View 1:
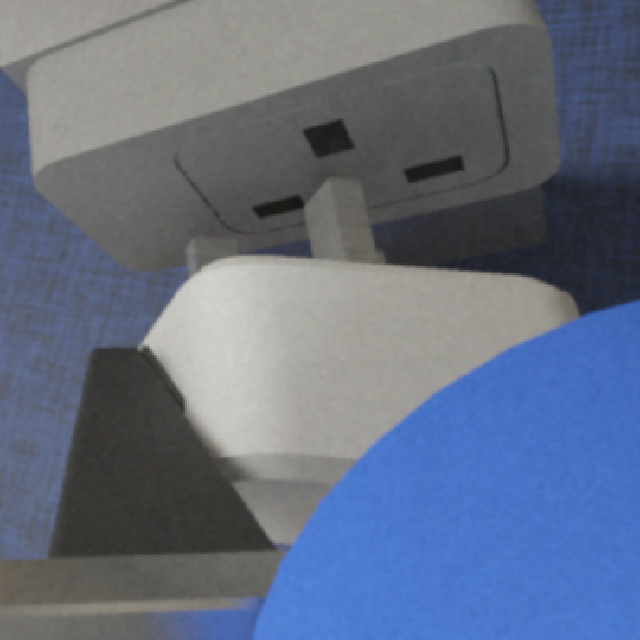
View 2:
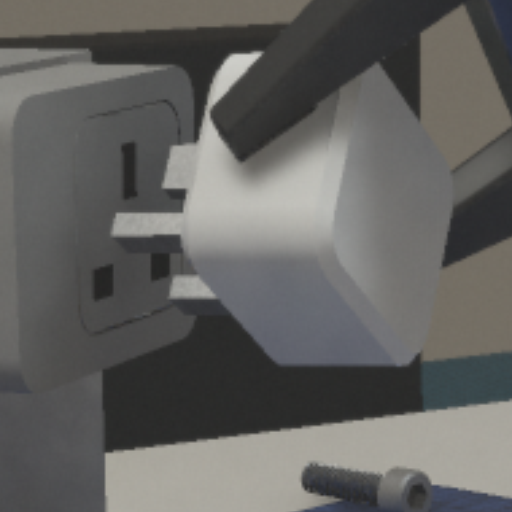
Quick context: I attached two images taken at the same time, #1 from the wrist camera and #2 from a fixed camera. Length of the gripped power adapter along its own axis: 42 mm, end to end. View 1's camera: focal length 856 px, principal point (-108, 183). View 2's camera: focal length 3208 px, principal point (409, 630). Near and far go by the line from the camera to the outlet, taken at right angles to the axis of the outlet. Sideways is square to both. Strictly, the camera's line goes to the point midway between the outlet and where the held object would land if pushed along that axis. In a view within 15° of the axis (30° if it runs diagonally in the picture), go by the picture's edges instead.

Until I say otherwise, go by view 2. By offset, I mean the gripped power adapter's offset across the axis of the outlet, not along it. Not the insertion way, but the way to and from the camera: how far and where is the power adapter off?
5.9 mm too close to the camera
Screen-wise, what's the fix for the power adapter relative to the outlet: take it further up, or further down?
Take it further down on the screen.
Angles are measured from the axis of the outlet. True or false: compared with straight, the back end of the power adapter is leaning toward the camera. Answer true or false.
true
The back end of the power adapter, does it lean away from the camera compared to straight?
No
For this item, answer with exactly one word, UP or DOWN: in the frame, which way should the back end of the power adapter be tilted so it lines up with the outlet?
DOWN
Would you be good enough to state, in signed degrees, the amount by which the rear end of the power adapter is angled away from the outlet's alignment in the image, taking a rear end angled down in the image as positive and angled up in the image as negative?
-3°
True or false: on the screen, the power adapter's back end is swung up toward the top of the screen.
True
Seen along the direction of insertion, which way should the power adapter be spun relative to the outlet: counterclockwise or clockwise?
It should be spun counterclockwise.
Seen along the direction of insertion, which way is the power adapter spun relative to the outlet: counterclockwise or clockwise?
It's spun clockwise.
